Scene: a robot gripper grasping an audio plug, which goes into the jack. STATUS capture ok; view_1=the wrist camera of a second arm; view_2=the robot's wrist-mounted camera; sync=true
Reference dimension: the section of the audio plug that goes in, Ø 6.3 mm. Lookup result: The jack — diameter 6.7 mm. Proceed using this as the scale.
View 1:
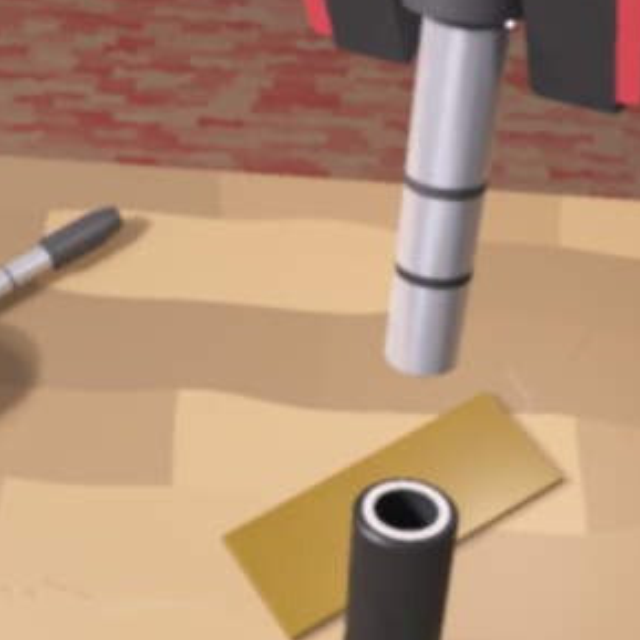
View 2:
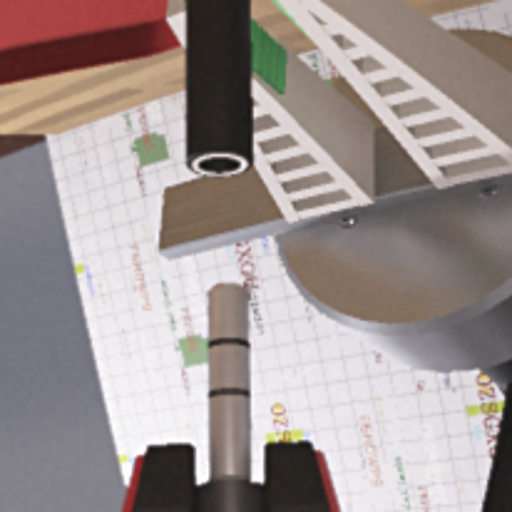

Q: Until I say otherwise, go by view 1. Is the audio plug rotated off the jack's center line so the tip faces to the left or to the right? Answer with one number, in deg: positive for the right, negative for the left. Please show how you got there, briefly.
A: Tip at (420, 365)
20 mm back along its center line: (451, 141)
If it were straight, that would be at (444, 147)
The difference has a component of 6.4 px to the right
At about 13.33 px/mm, that's 6.4 / 13.33 = 0.5 mm
Its rear end leans asin(0.5 / 20) = 1° that way, so its tip points to the left
=> -1
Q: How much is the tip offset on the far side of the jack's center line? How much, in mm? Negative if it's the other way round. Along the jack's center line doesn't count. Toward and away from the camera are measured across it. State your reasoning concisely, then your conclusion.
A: View 1: tip at (420, 365), jack at (406, 509)
View 2: tip at (228, 286), jack at (219, 164)
Let g be the gap along the axis, d the offset away from view 1's camera, and s the offset to the right in view 1
s ≈ -0.1 mm
In view 1 it looks 12.5 mm out along the axis: 0.75 g + 0.66 d = 12.5
In view 2 it looks 18.3 mm out along the axis: 0.92 g - 0.36 d - 0.17 s = 18.3
Solving: g = 18.9 mm, d = -2.5 mm
=> -2.5
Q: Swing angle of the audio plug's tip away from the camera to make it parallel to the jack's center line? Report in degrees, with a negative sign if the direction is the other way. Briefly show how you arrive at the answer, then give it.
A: Tip at (420, 365)
20 mm back along its center line: (451, 141)
If it were straight, that would be at (444, 147)
The difference has a component of 6.8 px further from the camera
At about 5.44 px/mm, that's 6.8 / 5.44 = 1.2 mm
Its rear end leans asin(1.2 / 20) = 3° that way, so its tip points nearer to the camera
=> 3
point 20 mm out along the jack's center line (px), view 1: (424, 339)
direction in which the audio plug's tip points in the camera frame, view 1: [-0.03, 0.82, 0.58]
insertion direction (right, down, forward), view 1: [0.00, 0.78, 0.62]
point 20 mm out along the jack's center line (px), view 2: (221, 289)
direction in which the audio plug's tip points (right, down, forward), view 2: [-0.02, -0.99, 0.16]
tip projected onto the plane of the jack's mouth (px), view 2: (226, 170)
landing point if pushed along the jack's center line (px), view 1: (403, 527)
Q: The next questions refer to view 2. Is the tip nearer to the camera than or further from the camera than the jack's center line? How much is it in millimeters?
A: further, 2.3 mm
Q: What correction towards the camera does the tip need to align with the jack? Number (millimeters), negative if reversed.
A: 2.3
